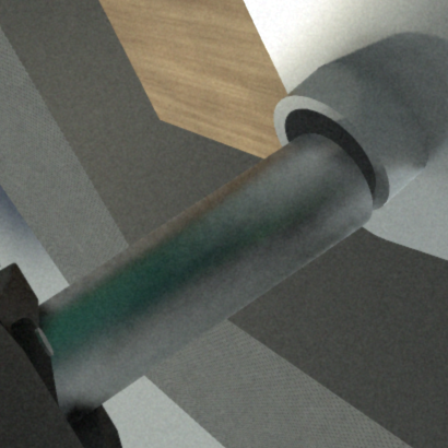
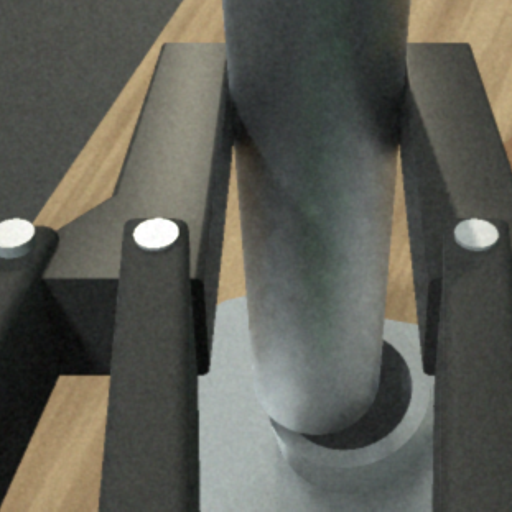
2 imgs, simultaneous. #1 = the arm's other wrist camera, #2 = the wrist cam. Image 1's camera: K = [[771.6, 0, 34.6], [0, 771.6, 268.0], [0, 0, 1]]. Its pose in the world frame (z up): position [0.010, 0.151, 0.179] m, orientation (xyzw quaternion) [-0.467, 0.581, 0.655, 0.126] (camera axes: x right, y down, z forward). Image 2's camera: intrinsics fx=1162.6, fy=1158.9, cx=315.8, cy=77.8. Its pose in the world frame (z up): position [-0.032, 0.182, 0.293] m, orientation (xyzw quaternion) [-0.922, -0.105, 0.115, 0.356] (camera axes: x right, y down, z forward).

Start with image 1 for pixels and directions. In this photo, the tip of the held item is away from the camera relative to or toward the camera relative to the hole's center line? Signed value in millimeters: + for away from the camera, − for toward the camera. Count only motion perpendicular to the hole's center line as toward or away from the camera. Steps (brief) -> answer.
Image 1: leading end at (330, 180), hole at (328, 154)
Image 2: leading end at (316, 375), hole at (347, 388)
Let g be the gap along the axis, d the offset away from image 1's camera, and s the offset downward in image 1
s ≈ 4.4 mm
In image 1 it looks 3.3 mm out along the axis: 0.89 g + 0.46 d - 0.01 s = 3.3
In image 2 it looks 3.7 mm out along the axis: 0.48 g + 0.86 d - 0.14 s = 3.7
Solving: g = 1.6 mm, d = 4.1 mm
Final answer: 4.1
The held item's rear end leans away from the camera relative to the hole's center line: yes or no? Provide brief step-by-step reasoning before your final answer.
If it were straight, the held item would be seen about 64° from end-on
It's seen about 61° from end-on
Its rear end leans 64 - 61 = 3° toward the camera, so its leading end points away from the camera
Final answer: No
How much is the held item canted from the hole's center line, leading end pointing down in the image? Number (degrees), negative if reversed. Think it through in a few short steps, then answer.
Leading end at (330, 180)
50 mm back along its center line: (141, 306)
If it were straight, that would be at (158, 332)
The difference has a component of 30.7 px up in the image
At about 4.91 px/mm, that's 30.7 / 4.91 = 6.3 mm
Its rear end leans asin(6.3 / 50) = 7° that way, so its leading end points down in the image
Final answer: 7
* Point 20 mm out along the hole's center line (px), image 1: (259, 215)
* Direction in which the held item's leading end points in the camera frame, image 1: [0.83, -0.53, 0.15]
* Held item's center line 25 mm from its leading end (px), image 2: (316, 303)
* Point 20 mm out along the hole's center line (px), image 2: (333, 332)
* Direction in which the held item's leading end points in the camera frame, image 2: [0.00, 0.68, 0.74]
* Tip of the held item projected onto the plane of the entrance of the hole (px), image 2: (317, 380)
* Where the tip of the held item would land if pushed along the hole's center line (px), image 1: (336, 175)
